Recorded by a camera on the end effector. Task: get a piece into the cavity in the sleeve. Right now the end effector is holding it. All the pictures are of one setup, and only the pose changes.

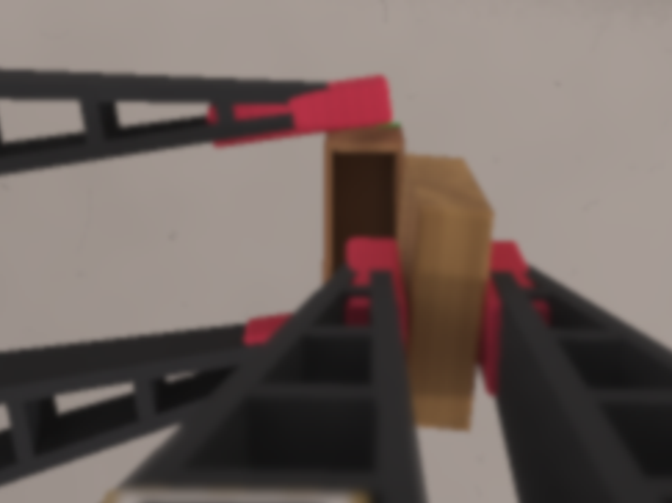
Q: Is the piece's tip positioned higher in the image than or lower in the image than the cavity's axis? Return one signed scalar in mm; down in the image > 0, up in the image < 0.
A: -0.5
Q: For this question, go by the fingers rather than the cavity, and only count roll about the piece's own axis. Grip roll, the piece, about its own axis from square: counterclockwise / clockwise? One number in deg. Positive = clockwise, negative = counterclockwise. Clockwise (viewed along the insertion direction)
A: +4
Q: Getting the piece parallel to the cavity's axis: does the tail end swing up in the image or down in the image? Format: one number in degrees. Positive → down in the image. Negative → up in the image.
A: +2
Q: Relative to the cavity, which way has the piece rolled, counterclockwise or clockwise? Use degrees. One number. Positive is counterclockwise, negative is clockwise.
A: -4
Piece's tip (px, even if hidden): (425, 241)
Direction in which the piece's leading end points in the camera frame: [0.03, -0.20, 0.98]

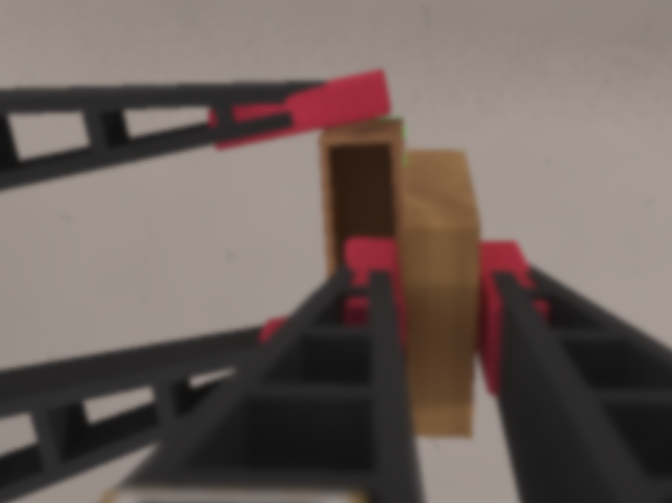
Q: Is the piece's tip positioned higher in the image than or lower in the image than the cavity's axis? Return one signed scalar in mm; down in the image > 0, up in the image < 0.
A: -0.4
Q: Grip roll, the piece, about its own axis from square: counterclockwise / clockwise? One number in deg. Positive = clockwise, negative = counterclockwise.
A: 0
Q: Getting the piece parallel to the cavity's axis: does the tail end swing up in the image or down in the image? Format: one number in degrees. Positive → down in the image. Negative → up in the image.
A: -3
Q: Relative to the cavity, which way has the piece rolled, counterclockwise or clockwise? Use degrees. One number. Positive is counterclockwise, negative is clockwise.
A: -4
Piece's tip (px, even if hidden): (433, 234)
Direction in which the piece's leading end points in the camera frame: [0.07, -0.25, 0.97]

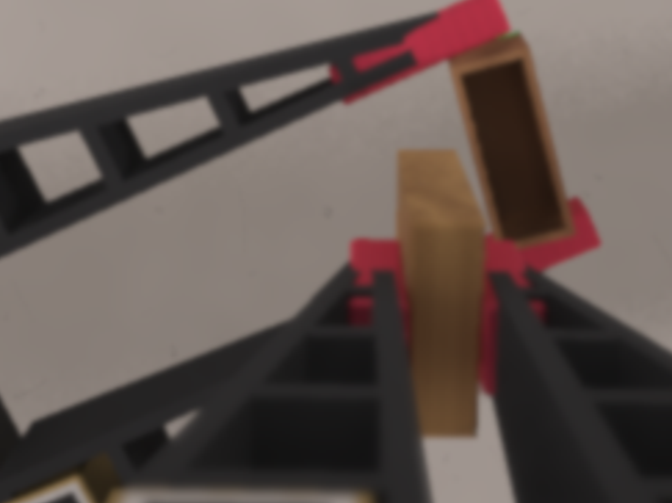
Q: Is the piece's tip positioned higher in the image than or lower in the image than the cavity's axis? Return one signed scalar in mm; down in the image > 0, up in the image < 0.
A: +12.6
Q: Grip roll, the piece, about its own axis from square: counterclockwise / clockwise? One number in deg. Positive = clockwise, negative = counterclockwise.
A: 0
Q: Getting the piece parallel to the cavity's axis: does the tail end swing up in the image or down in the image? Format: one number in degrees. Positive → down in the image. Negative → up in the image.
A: +1
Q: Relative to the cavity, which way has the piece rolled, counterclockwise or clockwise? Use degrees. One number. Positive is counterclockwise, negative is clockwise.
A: -17
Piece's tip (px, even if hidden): (423, 234)
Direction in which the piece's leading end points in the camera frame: [0.02, -0.25, 0.97]

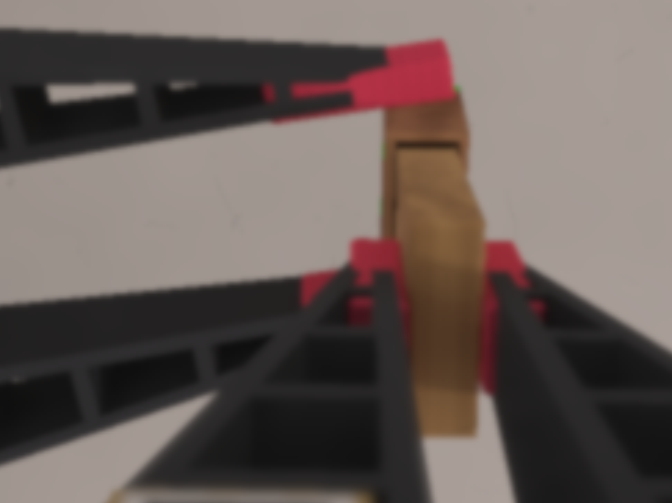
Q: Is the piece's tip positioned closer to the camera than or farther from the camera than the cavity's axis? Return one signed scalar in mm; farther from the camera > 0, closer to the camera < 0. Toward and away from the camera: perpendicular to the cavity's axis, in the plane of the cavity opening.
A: +0.3
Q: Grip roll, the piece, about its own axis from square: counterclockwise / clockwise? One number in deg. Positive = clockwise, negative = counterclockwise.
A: 0
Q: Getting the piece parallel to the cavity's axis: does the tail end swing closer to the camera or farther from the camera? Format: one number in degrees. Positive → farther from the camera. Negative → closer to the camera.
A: +11
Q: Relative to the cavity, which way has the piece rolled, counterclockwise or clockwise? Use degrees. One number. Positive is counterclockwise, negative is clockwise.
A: 0
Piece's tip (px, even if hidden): (423, 234)
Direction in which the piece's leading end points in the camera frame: [0.02, -0.25, 0.97]

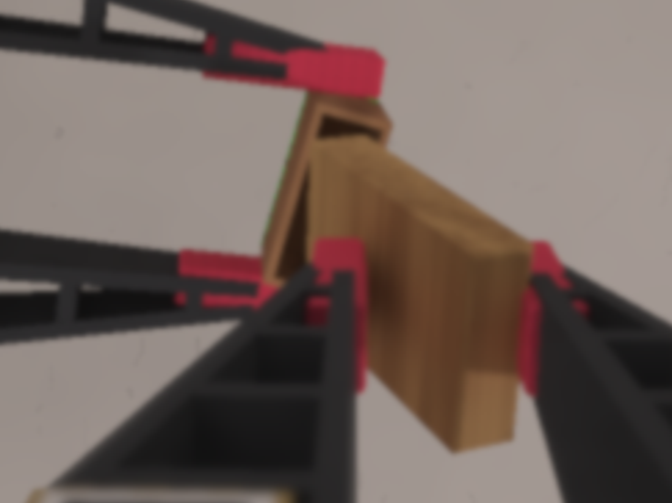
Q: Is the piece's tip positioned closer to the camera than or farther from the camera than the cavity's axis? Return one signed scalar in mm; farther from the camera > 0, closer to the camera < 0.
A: 0.0
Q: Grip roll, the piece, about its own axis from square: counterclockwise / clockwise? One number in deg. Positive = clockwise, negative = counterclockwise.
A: +2
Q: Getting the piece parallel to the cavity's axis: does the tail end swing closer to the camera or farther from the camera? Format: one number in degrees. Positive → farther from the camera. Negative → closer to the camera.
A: -12
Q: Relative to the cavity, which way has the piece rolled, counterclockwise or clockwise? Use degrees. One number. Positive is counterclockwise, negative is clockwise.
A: +16
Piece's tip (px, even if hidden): (332, 221)
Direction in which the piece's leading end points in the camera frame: [-0.42, -0.35, 0.84]

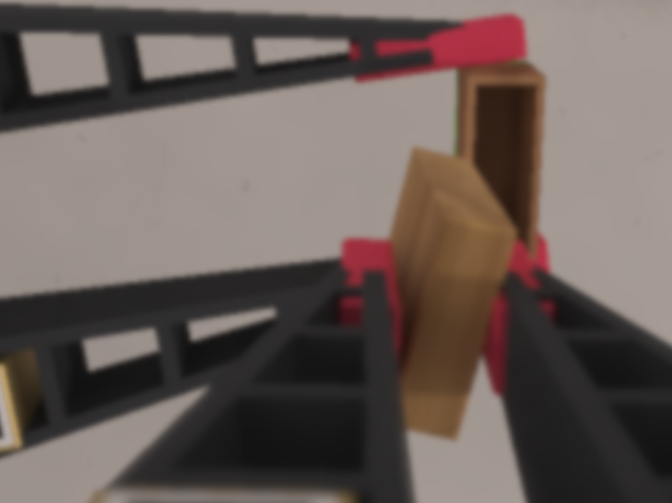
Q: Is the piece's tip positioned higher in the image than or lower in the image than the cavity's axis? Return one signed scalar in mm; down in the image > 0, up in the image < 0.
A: +7.8
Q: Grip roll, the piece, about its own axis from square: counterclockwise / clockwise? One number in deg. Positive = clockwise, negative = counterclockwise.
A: +13
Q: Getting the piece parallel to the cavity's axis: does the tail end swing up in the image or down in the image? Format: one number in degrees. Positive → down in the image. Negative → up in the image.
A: 0
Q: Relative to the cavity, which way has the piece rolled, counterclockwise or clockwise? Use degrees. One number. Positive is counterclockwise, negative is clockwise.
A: -13
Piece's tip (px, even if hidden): (418, 235)
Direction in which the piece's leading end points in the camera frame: [-0.01, -0.24, 0.97]

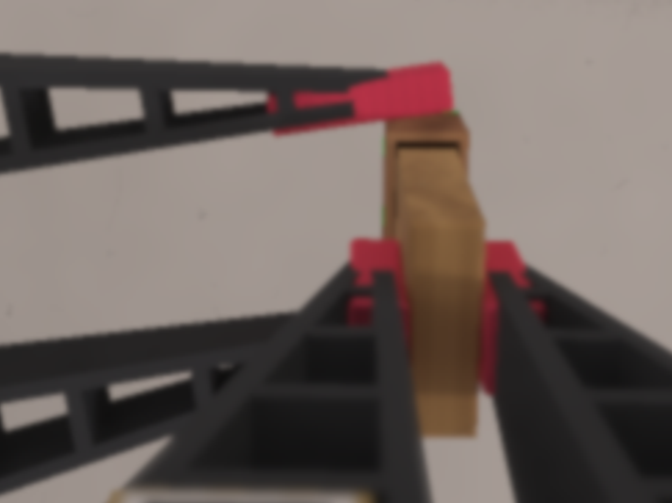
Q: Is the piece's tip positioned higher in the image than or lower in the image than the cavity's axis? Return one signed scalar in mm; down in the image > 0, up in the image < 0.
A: +0.2
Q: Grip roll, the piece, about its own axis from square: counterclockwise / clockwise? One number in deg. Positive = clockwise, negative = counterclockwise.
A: 0
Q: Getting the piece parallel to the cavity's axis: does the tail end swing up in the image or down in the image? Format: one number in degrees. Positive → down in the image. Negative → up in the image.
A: 0
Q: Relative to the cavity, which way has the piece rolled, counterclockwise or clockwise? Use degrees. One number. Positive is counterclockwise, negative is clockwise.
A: 0
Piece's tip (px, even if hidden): (424, 234)
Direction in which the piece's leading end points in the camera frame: [0.02, -0.25, 0.97]
